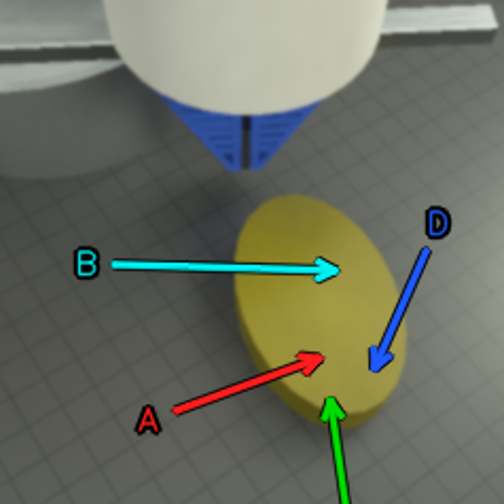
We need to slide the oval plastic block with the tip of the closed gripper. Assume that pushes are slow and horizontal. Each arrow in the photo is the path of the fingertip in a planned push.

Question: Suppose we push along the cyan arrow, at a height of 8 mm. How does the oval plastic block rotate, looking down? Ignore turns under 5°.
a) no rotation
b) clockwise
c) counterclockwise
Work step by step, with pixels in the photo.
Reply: The push goes from (114, 264) to (334, 270).
In the photo, it goes mostly right.
The center of mass is at (316, 306).
The push's line passes above the center of mass.
Pushing right, above the center of mass, turns it clockwise.
Answer: b
